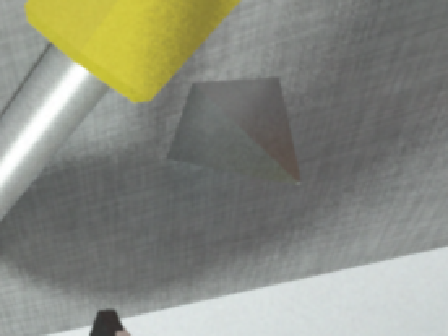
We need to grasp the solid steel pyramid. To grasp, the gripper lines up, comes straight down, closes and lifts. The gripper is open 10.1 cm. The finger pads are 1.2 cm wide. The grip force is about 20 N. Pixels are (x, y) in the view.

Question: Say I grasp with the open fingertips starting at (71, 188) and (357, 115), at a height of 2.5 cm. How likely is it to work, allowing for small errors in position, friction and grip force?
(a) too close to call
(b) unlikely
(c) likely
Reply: c
